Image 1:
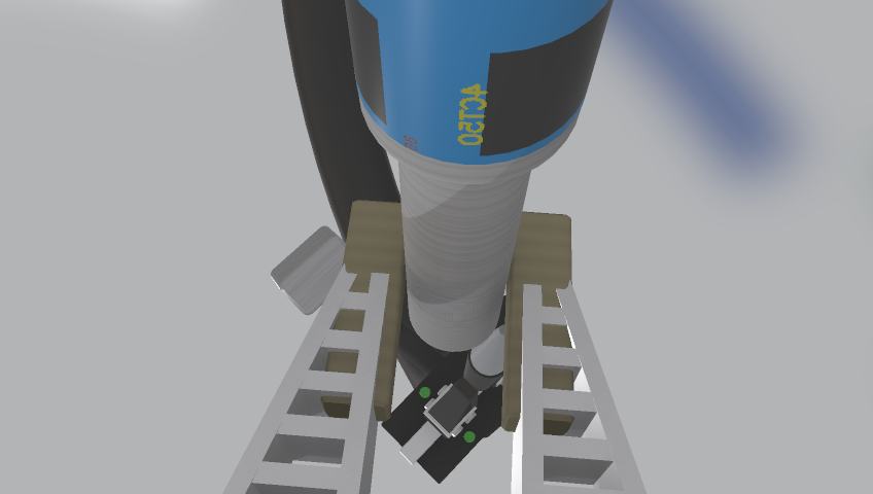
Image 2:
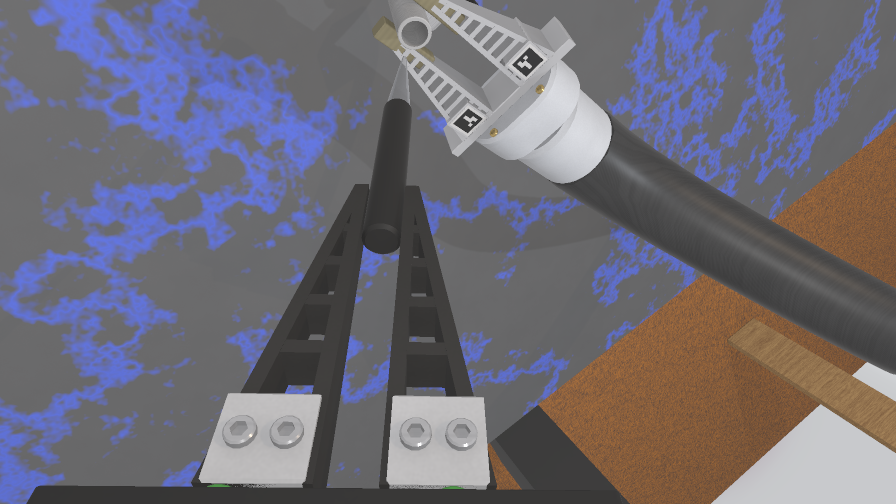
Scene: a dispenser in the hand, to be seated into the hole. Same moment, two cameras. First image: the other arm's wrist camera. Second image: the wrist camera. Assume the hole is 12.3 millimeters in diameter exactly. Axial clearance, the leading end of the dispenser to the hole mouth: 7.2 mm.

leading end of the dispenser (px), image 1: (504, 330)
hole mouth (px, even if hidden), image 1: (454, 309)
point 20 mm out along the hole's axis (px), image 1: (451, 348)
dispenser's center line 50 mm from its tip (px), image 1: (490, 355)
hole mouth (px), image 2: (414, 34)
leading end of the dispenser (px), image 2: (404, 58)
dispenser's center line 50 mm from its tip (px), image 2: (398, 107)
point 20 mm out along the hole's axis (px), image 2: (422, 57)
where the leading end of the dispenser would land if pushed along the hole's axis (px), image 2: (402, 49)
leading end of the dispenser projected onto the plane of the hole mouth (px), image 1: (508, 314)
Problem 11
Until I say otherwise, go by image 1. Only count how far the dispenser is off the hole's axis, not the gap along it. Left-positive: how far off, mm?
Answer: -9.3 mm
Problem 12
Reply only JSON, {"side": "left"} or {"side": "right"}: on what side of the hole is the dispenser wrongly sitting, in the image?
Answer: {"side": "right"}
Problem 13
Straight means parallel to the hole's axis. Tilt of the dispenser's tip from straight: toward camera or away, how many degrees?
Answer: Toward, 14°
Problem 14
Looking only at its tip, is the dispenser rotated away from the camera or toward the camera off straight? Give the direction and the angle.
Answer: Toward the camera, 14°
